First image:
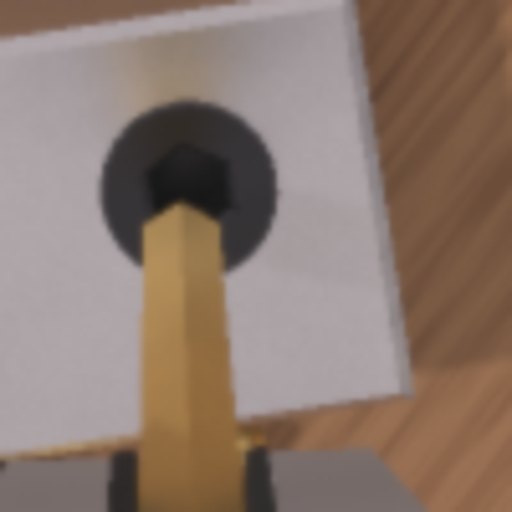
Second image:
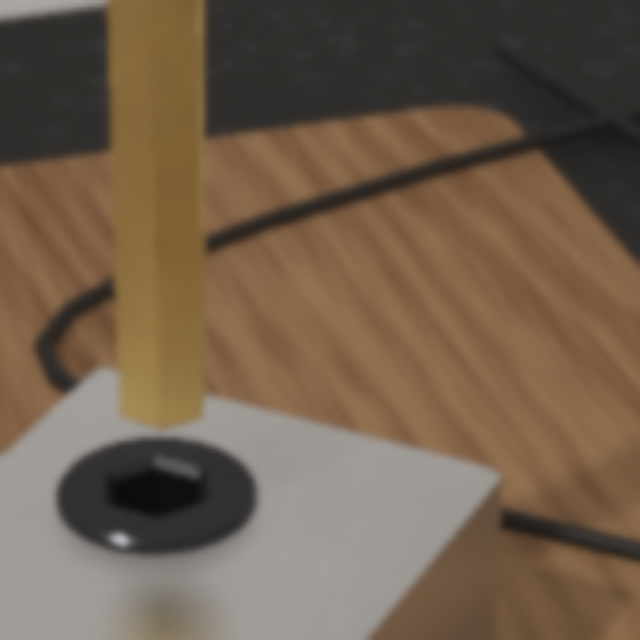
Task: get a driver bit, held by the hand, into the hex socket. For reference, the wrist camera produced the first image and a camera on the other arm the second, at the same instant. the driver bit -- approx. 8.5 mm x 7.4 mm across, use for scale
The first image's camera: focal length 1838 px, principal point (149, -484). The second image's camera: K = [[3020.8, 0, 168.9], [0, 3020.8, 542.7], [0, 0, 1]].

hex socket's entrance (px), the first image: (189, 194)
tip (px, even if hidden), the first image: (181, 244)
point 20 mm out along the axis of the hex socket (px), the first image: (193, 270)
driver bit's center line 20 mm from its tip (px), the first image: (185, 332)
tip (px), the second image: (162, 409)
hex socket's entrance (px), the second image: (156, 486)
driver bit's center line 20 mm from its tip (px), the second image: (159, 208)
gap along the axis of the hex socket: 9.2 mm
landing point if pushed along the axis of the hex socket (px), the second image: (164, 496)
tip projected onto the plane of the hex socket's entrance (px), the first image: (180, 210)

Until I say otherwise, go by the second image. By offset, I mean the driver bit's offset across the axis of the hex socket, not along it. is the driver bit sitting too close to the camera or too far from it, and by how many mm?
too close to the camera, 1.7 mm

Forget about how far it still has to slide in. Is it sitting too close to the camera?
Yes

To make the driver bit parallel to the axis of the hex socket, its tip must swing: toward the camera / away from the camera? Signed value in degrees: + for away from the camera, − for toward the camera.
0
